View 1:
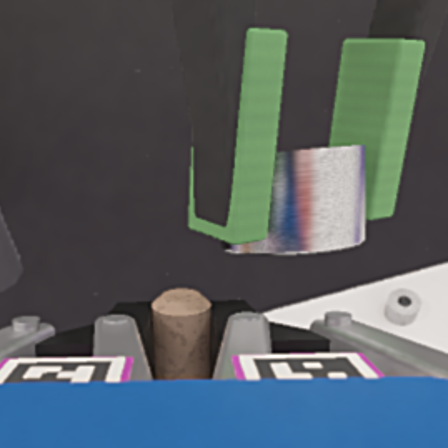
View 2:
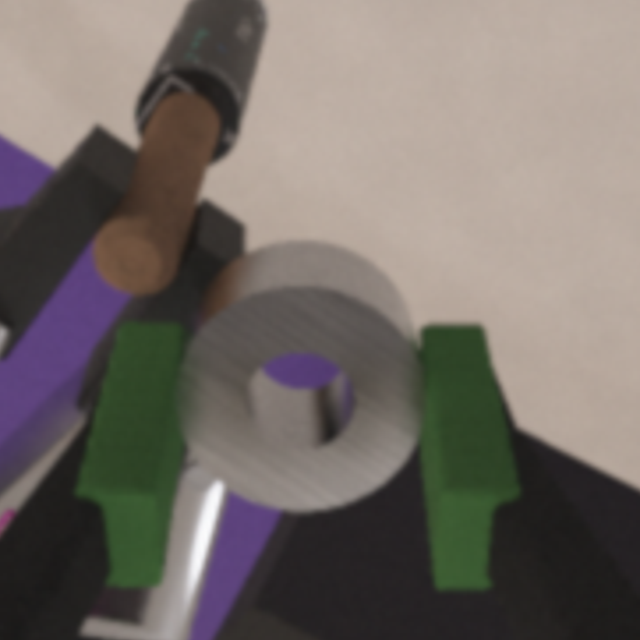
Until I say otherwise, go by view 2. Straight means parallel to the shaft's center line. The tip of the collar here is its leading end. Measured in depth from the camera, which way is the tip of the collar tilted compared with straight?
Away from the camera
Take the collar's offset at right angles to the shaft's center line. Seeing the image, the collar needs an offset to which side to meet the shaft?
The left
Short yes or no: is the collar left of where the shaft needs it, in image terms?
No
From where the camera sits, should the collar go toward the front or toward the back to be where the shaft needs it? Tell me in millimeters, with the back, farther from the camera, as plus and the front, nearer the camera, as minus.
-2 mm
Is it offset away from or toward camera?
Away
